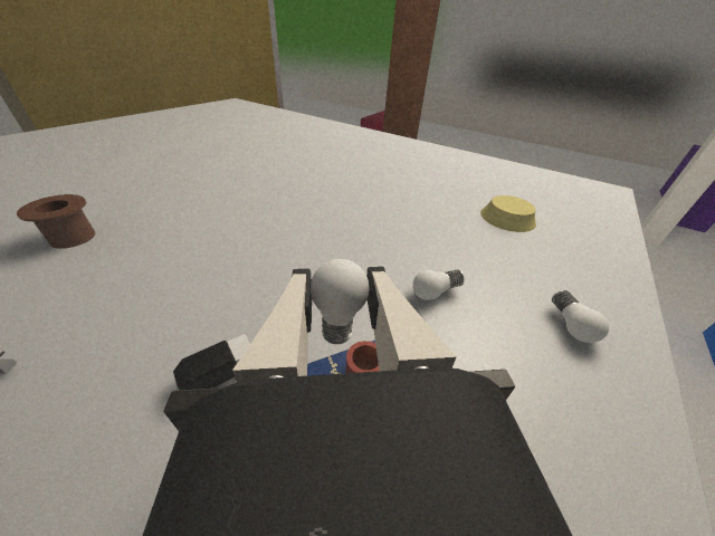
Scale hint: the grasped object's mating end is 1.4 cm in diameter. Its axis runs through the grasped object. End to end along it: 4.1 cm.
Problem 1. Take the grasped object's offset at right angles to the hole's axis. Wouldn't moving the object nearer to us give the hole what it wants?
No
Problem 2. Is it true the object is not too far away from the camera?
Yes
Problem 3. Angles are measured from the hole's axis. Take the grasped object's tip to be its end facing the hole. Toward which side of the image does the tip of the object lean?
Left
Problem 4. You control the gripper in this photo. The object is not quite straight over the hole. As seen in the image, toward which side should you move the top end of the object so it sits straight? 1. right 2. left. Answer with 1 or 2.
2
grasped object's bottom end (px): (336, 332)
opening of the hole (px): (366, 357)
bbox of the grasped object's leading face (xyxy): [322, 321, 351, 345]
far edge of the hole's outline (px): (366, 345)
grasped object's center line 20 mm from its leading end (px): (338, 303)
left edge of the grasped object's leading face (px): (322, 331)
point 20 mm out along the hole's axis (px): (369, 333)
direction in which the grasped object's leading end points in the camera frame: [-0.09, 0.76, 0.65]
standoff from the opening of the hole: 25.1 mm
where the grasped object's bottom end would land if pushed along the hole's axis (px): (336, 363)
